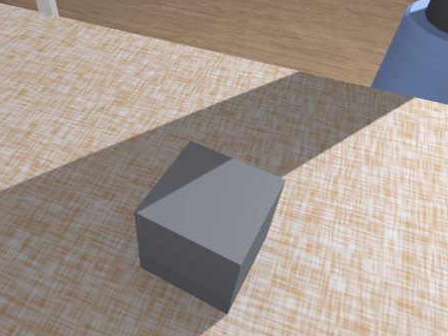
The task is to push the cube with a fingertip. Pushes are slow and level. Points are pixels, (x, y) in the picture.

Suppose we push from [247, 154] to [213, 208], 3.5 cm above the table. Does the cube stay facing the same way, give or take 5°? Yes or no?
Yes
